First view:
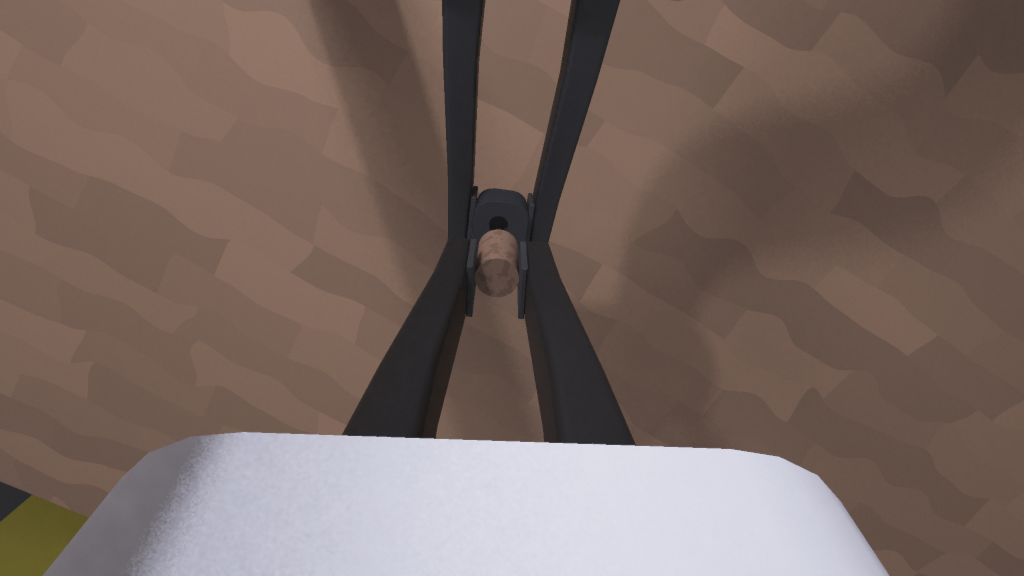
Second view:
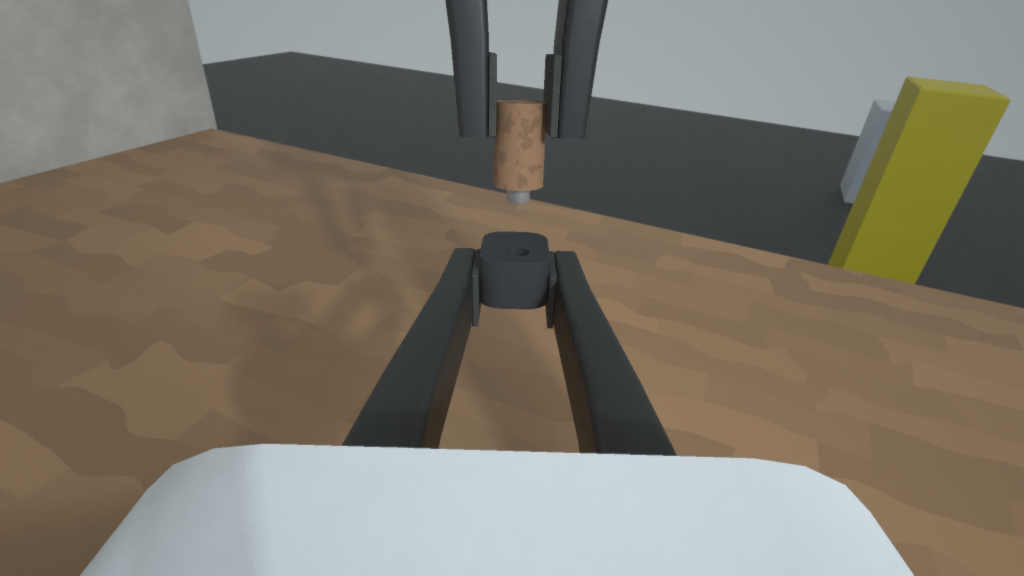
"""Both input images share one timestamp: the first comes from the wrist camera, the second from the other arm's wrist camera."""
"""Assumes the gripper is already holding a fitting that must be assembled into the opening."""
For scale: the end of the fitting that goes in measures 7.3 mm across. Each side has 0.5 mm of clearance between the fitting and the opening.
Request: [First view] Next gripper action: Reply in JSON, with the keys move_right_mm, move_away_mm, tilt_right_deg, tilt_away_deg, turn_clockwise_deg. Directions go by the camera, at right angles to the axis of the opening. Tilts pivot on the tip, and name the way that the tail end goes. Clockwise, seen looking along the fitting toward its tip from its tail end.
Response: {"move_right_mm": -0.3, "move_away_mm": -0.1, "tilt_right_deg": 0, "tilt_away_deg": 0, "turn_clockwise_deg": 0}
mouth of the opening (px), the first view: [498, 225]
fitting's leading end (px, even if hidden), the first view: [498, 242]
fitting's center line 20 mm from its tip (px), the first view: [497, 265]
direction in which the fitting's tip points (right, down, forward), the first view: [0.00, -0.49, 0.87]
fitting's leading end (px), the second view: [517, 201]
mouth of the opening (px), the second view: [517, 251]
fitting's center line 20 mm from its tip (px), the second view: [519, 136]
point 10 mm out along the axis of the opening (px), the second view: [518, 222]
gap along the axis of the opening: 17 mm
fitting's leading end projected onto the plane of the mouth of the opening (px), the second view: [516, 251]
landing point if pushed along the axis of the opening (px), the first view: [499, 225]
